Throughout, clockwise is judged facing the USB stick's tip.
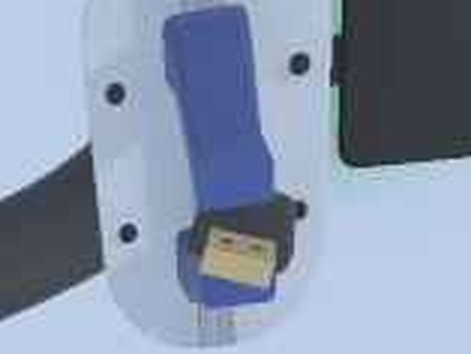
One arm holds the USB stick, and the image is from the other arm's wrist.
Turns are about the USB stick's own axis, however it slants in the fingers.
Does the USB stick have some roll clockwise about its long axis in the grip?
Yes
